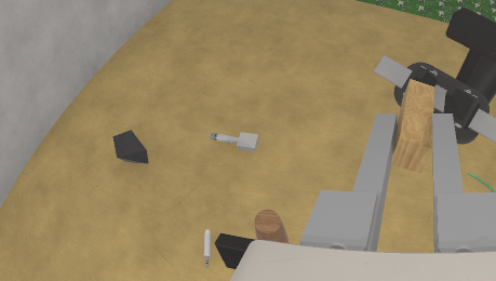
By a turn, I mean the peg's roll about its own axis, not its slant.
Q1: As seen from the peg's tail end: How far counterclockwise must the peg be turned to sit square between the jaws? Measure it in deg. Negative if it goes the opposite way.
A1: 20

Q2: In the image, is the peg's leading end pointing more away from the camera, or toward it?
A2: away
